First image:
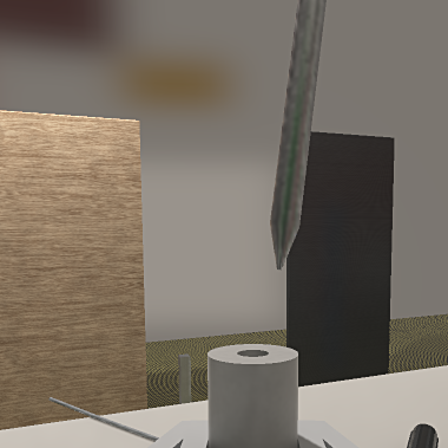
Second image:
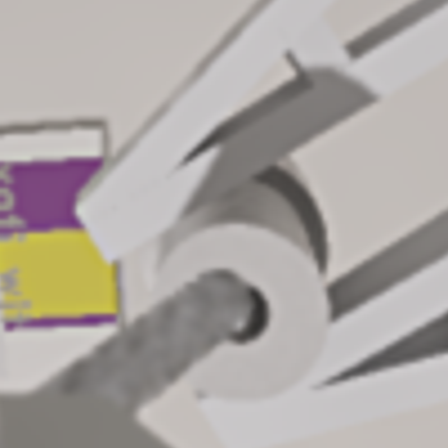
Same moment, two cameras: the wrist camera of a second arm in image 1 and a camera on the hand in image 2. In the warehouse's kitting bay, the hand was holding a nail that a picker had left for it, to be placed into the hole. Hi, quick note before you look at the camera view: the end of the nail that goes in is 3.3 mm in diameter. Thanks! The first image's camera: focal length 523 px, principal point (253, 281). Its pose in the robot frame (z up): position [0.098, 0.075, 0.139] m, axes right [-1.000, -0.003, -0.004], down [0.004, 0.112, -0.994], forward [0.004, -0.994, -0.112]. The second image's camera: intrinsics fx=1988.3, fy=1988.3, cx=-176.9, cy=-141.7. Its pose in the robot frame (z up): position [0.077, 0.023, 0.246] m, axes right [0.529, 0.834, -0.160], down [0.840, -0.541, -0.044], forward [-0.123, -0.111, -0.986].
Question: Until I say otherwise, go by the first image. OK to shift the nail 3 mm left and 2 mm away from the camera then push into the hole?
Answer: Not yet. Swing the nail's tail end 7.0 deg left and 11.2 deg towards the camera, pivoting on its tip. Then make that move, and guide it straight in.
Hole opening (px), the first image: (253, 353)
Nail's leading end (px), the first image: (279, 269)
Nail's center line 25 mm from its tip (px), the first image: (305, 56)
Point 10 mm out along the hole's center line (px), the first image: (253, 266)
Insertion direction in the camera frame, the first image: [0.00, 1.00, 0.08]
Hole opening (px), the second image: (238, 312)
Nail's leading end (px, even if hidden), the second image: (241, 284)
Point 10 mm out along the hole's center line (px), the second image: (242, 348)
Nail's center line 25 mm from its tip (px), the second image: (118, 377)
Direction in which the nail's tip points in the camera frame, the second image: [0.40, 0.03, 0.91]
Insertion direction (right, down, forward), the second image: [0.19, 0.03, 0.98]
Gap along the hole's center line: 10 mm
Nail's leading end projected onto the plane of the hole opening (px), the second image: (237, 255)
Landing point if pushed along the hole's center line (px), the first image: (278, 356)
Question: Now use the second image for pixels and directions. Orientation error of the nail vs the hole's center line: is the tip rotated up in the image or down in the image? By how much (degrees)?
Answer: Down, 0.2 deg
